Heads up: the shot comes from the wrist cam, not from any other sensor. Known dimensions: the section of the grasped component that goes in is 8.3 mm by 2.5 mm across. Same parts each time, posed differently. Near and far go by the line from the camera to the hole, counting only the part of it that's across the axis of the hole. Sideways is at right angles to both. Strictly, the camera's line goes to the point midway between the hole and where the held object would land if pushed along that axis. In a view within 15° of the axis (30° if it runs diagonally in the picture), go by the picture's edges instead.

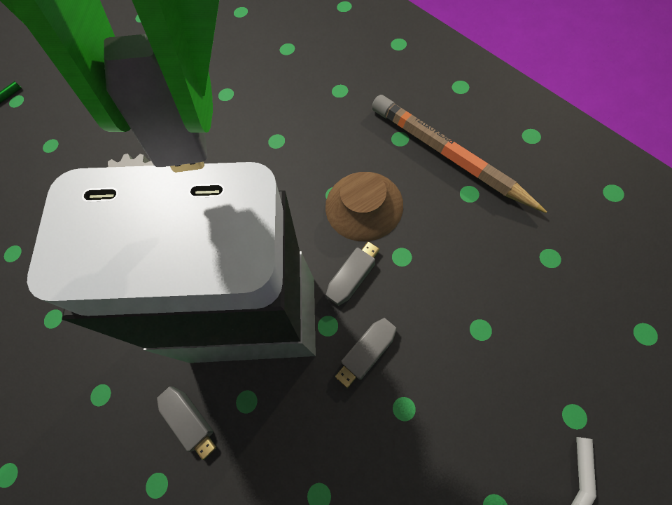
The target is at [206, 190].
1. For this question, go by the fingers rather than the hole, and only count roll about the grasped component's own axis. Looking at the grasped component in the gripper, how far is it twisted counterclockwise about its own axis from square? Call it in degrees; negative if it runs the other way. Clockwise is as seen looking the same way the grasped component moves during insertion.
10
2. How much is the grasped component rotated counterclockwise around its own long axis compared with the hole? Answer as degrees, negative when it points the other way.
9
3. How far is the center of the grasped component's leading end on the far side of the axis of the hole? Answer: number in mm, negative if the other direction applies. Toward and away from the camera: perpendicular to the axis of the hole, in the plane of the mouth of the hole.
1.5
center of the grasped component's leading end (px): [188, 167]

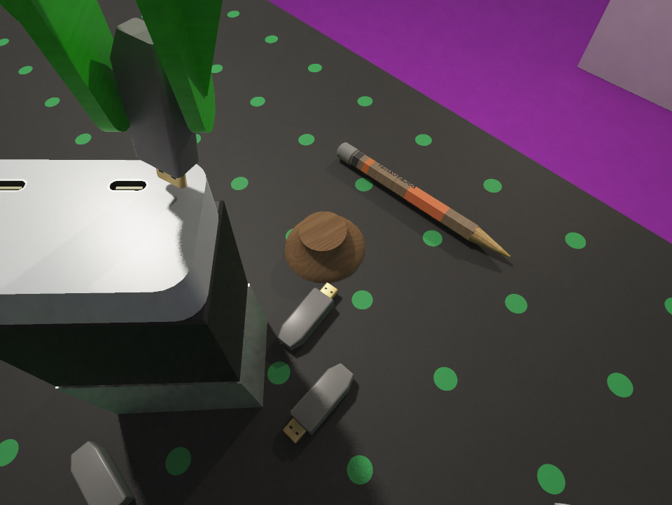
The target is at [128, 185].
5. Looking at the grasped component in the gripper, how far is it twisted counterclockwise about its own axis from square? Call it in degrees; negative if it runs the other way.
-28
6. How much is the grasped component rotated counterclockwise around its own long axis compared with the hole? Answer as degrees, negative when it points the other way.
-28
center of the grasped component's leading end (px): [172, 180]

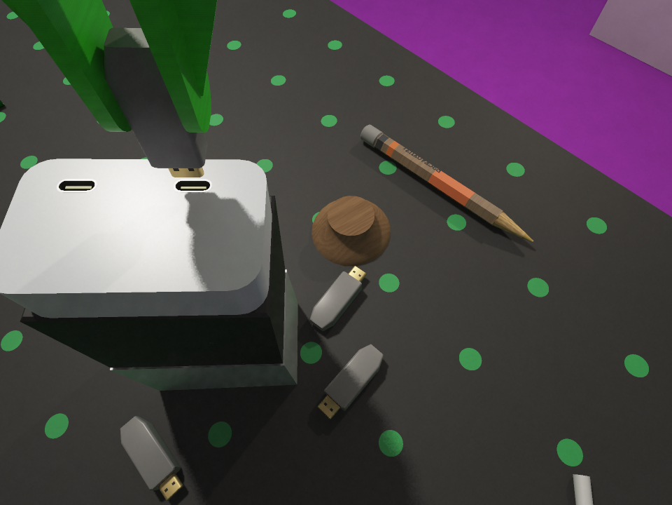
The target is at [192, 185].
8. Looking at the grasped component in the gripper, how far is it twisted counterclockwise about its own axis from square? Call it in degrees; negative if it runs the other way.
0
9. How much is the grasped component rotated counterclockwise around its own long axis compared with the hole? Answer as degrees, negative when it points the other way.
0
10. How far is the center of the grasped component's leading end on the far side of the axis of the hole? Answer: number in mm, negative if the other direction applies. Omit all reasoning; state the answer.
0.0
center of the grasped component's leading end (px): [187, 174]
